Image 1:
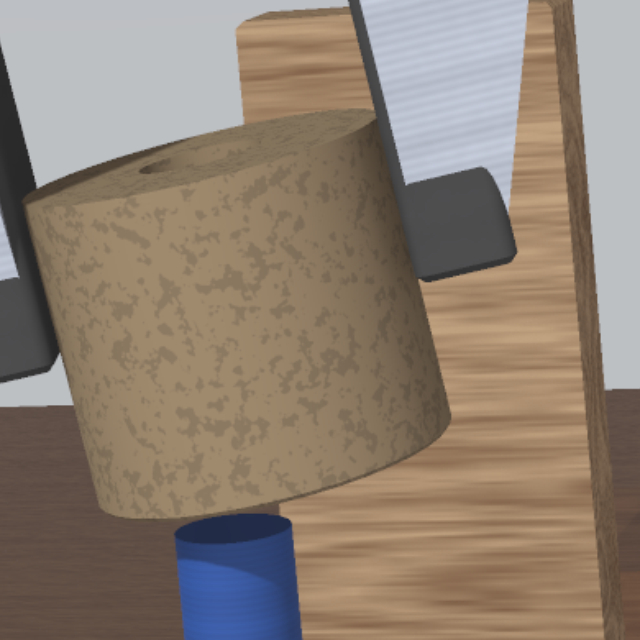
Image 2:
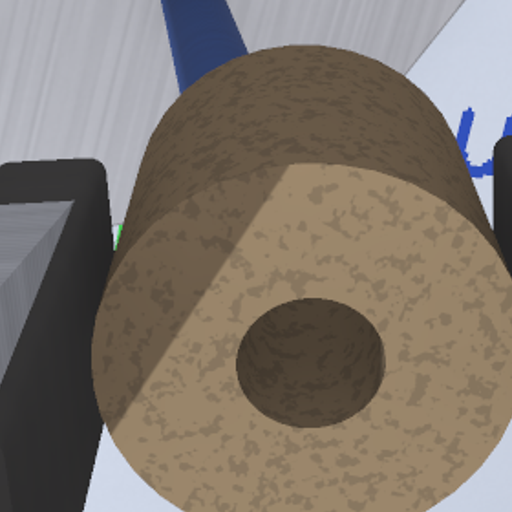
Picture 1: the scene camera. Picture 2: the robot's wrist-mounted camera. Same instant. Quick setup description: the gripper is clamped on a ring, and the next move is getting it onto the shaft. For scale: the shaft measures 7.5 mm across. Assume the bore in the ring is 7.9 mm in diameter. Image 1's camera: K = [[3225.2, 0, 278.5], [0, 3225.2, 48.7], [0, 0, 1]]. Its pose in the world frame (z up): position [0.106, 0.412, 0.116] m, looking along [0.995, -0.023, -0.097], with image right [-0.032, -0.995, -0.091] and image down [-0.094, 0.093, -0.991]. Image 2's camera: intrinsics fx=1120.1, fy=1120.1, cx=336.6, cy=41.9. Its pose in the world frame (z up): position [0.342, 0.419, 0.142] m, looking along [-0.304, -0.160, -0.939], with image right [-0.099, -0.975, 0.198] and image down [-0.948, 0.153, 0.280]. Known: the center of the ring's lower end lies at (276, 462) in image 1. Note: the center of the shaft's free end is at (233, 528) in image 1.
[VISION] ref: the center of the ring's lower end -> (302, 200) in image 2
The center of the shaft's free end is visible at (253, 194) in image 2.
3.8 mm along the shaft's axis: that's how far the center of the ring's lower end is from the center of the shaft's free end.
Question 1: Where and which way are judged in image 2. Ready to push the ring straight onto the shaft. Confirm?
No. Tilt the ring's tail end 8 degrees right, pivoting on its leading end. Shift the ring 3.2 mm left. Then push it straight on.

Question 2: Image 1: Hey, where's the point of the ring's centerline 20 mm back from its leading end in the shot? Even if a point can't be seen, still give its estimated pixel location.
(200, 159)

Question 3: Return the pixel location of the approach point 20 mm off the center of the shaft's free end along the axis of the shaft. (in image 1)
(203, 217)

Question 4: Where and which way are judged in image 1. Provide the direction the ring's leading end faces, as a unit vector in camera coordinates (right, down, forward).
[0.24, 0.97, 0.10]

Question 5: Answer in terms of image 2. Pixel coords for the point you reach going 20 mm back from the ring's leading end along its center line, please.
(311, 362)

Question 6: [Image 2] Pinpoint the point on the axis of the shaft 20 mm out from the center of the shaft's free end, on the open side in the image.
(298, 338)

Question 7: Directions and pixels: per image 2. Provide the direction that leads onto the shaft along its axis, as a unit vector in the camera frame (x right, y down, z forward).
[-0.20, -0.28, 0.94]

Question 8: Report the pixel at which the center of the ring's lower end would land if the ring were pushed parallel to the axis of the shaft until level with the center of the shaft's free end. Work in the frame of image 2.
(294, 178)

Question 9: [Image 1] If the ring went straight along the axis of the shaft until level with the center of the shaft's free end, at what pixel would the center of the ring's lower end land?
(281, 521)
